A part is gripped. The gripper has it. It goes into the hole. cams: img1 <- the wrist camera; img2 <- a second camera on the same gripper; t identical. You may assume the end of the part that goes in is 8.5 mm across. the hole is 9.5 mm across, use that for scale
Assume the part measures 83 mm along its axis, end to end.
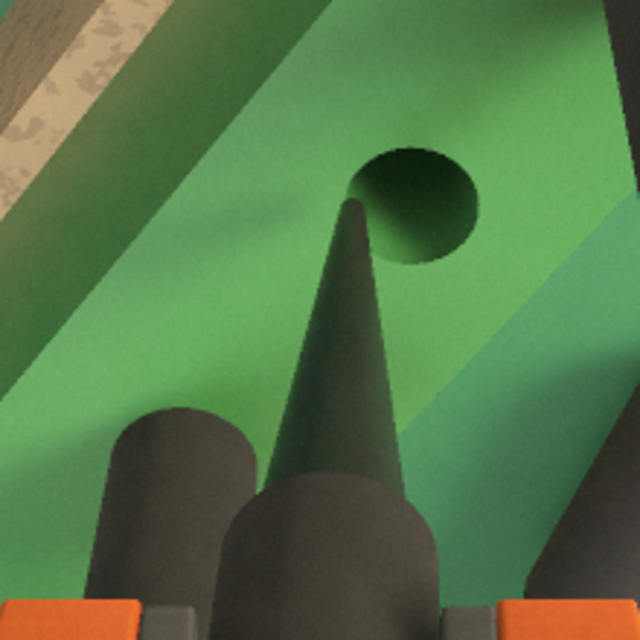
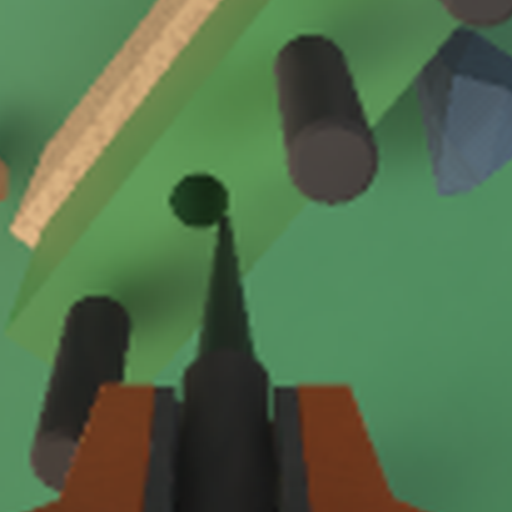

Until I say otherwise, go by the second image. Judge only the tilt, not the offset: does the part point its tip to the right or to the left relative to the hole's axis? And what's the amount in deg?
0 degrees

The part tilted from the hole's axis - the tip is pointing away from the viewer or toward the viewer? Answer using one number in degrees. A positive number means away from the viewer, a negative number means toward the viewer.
-5

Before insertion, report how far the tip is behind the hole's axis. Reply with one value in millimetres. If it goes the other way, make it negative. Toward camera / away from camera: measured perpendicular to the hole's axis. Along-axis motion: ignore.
1.5

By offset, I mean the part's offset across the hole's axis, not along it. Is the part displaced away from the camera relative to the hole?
Yes
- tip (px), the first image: (352, 209)
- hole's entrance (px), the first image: (411, 206)
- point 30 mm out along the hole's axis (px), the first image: (412, 466)
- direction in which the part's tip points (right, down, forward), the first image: [0.00, -0.43, 0.90]
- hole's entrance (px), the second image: (199, 201)
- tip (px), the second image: (225, 218)
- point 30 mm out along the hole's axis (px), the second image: (194, 287)
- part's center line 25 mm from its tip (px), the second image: (225, 307)
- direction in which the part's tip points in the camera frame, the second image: [0.00, -0.37, 0.93]
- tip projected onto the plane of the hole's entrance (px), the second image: (225, 210)
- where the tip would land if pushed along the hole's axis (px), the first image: (353, 186)
